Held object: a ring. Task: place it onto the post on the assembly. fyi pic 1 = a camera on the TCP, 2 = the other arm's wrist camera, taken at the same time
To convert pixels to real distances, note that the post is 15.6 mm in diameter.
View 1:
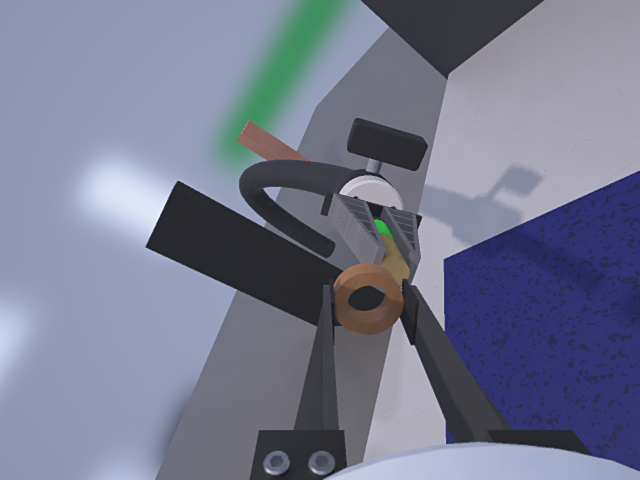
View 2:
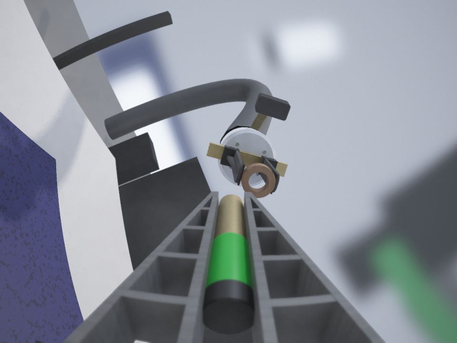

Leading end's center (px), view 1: [365, 293]
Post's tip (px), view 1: [394, 273]
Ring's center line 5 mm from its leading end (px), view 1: [366, 299]
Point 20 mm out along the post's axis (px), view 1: [401, 289]
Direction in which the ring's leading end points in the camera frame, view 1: [0.00, -0.32, 0.95]
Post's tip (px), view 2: [231, 205]
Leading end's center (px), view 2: [258, 182]
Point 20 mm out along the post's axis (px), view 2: [231, 195]
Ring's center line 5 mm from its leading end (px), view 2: [257, 180]
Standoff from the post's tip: 43.4 mm
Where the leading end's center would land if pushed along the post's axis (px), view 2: [265, 201]
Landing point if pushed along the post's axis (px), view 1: [357, 257]
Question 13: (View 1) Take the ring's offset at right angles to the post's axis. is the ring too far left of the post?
yes
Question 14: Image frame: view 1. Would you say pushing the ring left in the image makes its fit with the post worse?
Yes
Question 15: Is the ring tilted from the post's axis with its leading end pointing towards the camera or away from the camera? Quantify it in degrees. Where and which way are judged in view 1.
2° towards
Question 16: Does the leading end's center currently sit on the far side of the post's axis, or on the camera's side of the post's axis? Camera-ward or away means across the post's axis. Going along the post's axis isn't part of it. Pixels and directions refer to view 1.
Camera's side
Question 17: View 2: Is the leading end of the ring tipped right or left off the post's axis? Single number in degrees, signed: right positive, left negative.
2
